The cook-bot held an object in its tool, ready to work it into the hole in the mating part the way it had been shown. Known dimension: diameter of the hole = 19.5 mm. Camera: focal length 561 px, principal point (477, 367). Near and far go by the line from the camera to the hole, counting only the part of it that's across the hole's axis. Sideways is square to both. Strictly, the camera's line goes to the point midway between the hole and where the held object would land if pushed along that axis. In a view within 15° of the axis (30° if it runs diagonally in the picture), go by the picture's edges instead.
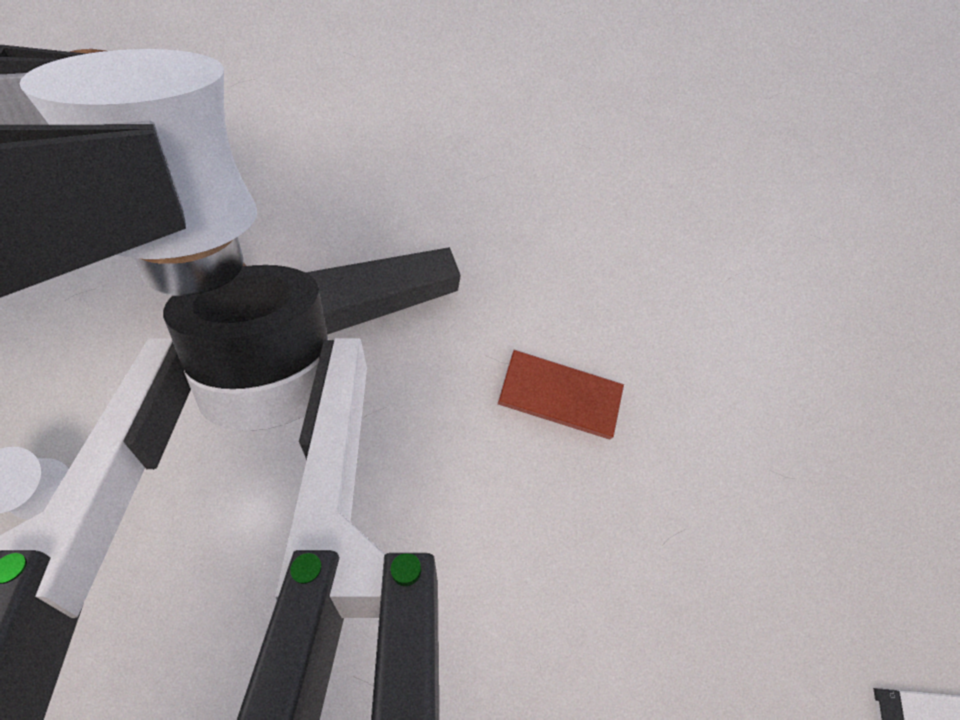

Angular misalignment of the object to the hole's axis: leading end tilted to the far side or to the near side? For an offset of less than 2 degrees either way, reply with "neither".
Far side
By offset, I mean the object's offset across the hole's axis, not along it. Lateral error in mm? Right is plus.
-7 mm
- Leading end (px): (195, 269)
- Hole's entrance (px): (243, 297)
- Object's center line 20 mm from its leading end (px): (160, 169)
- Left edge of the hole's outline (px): (192, 308)
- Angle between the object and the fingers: 90 degrees
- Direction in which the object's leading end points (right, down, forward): [-0.05, 0.73, 0.68]
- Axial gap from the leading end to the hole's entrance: 8 mm
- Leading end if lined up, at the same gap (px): (233, 263)
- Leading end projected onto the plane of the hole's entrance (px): (206, 304)
